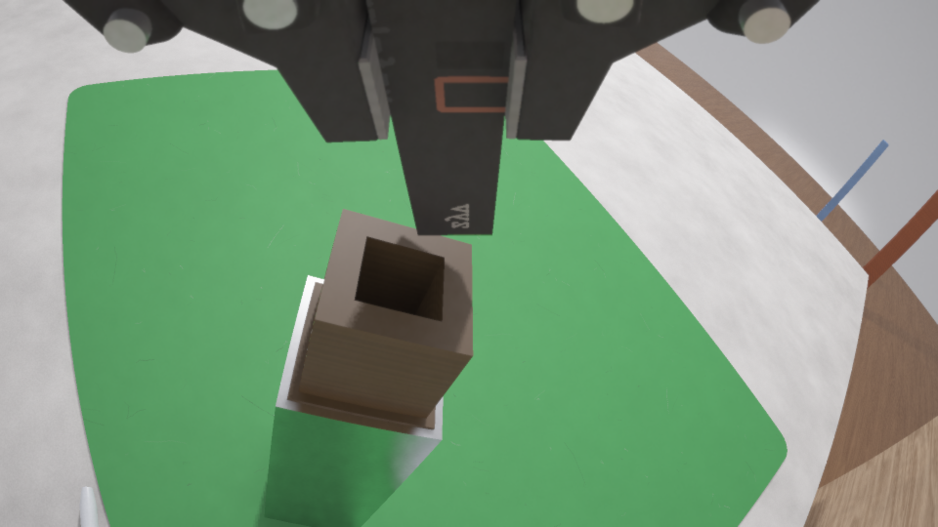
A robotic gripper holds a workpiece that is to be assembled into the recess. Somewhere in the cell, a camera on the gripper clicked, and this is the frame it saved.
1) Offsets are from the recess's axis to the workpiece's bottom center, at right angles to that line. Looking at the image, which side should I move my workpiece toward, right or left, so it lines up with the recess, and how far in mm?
Left, 3.1 mm

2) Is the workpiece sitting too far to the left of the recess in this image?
No

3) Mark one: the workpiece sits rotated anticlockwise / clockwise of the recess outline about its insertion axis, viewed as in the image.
anticlockwise

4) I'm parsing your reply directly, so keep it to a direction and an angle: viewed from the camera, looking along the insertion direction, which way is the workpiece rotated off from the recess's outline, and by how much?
counterclockwise 4°

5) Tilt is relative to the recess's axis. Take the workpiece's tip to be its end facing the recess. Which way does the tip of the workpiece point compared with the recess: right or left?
Right

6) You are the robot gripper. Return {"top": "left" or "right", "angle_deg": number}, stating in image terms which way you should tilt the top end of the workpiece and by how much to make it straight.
{"top": "right", "angle_deg": 13}

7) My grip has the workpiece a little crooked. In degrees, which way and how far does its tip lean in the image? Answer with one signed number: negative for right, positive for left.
-13°

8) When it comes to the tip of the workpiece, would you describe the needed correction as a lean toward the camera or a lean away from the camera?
Toward

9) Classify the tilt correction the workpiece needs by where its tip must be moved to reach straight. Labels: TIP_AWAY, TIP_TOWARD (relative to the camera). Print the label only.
TIP_TOWARD

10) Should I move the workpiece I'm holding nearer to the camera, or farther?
I should move it nearer.

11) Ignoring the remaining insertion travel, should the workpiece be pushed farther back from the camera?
No.

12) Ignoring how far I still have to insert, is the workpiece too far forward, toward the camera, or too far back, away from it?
It's too far back.
